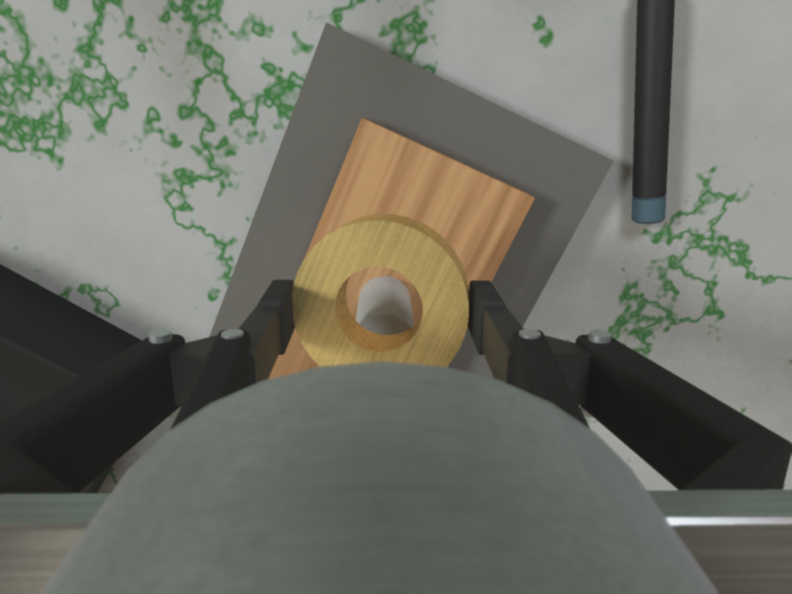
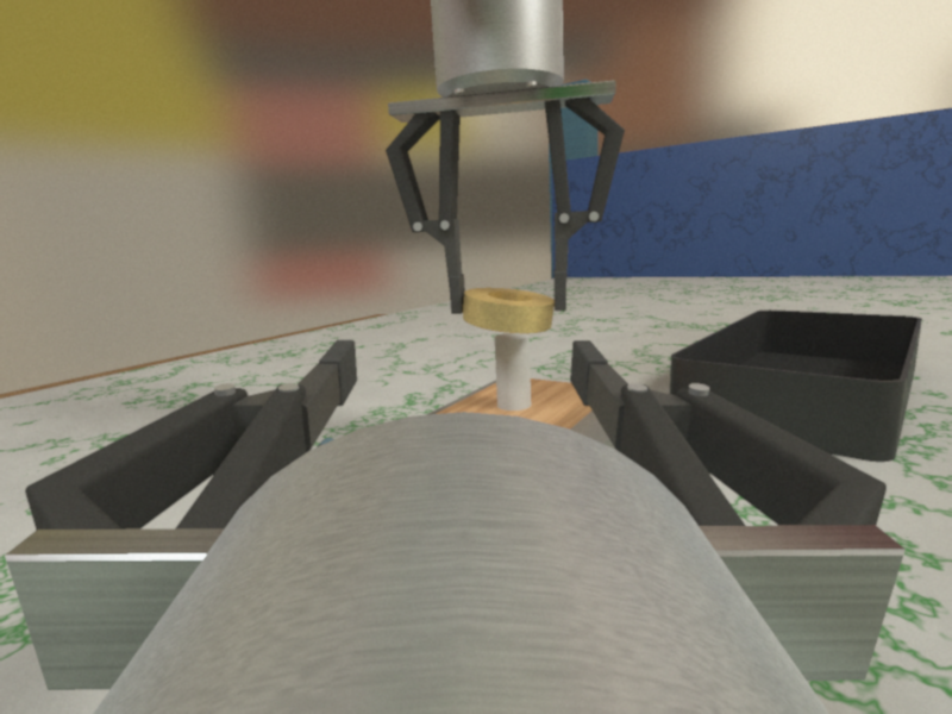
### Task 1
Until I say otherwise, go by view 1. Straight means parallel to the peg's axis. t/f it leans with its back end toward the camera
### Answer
true
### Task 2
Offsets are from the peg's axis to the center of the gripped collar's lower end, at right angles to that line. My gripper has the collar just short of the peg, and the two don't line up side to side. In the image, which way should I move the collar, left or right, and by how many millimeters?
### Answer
Left, 0.6 mm
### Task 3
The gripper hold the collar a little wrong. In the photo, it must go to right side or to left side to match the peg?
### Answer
Left side
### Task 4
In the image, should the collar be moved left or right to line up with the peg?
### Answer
Left
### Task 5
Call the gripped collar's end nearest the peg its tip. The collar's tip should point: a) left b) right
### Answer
a
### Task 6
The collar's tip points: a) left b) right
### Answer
b
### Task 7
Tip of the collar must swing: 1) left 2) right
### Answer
1
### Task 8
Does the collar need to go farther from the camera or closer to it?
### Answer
Farther from the camera, by 21.2 mm.
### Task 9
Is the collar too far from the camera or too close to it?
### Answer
Too close to the camera, by 21.2 mm.
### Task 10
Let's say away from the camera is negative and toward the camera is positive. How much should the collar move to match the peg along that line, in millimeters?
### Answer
-21.2 mm
